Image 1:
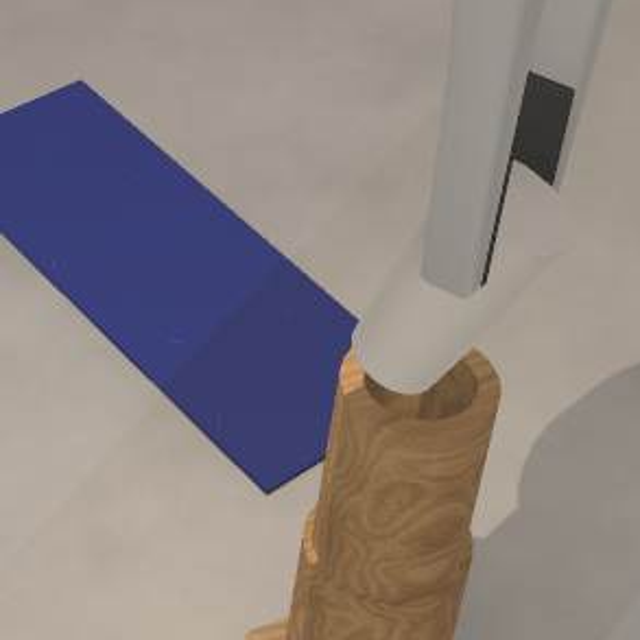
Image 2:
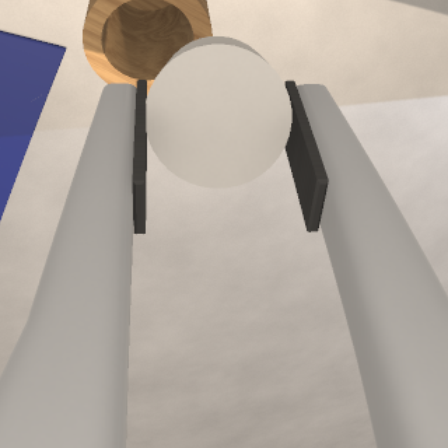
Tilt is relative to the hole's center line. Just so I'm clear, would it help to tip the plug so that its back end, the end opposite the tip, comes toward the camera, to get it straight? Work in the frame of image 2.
No

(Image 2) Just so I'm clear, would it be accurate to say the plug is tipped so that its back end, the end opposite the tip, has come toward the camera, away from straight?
Yes

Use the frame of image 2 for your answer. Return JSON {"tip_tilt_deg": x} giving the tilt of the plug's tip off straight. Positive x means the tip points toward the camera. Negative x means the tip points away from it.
{"tip_tilt_deg": -21}

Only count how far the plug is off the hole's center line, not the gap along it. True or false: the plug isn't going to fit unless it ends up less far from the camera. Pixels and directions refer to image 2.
True

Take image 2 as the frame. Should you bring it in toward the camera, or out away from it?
In toward the camera

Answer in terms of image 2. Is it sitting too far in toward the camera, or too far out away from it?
Too far out away from it

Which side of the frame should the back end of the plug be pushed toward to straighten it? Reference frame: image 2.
Right

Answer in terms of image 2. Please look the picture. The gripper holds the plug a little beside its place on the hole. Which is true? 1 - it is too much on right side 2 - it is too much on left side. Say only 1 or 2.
1
